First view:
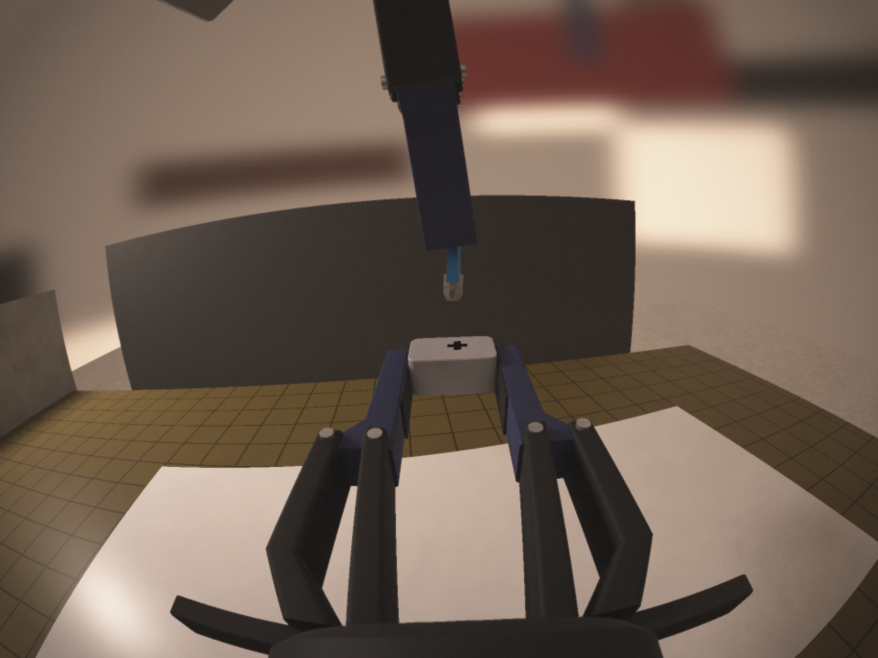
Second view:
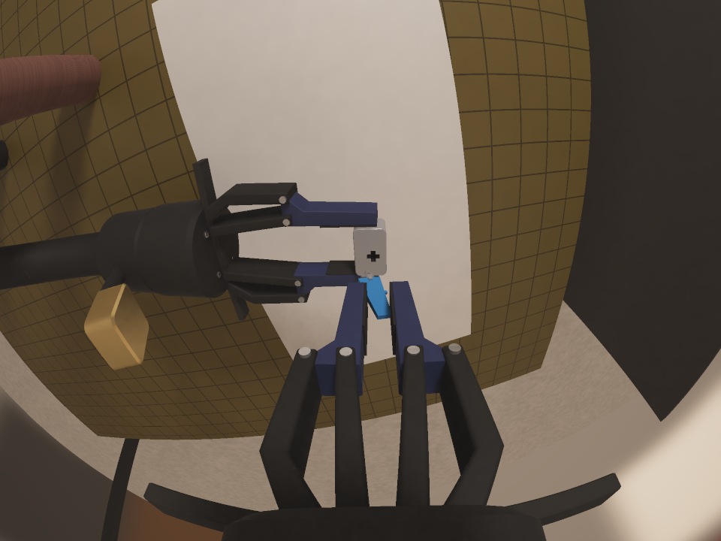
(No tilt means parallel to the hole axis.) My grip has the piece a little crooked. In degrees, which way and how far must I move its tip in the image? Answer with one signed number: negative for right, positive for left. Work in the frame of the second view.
-16°
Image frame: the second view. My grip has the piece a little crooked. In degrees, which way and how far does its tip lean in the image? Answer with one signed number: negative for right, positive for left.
16°
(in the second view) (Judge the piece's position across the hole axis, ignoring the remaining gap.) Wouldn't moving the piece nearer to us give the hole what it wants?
No
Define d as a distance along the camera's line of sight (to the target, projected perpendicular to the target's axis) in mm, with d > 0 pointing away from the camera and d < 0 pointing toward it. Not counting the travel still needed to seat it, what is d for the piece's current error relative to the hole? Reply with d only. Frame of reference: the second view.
-0.9
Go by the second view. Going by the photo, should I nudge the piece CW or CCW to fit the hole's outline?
Nudge it 8° CCW.
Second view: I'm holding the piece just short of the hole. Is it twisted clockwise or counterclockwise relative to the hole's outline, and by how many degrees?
Clockwise, 8 degrees.
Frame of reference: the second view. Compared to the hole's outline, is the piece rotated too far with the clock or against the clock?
with
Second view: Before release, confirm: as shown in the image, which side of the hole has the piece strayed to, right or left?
Left
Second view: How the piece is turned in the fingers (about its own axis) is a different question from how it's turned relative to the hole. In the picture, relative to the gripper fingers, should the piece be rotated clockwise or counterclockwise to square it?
It should be rotated counterclockwise.
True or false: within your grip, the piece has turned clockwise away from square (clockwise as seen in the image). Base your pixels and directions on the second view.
True
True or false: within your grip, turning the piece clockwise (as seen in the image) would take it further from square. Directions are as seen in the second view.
True
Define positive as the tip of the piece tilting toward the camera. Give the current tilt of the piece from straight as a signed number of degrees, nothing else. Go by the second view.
3
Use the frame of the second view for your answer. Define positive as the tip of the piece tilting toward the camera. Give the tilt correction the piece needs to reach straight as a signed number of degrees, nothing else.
-3
